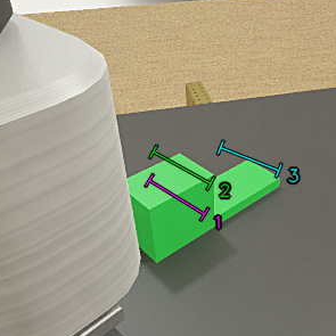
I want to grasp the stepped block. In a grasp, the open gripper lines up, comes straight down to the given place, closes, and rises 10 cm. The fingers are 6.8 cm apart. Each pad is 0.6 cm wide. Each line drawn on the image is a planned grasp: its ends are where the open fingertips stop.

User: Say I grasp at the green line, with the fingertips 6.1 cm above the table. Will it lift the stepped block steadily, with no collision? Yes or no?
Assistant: No
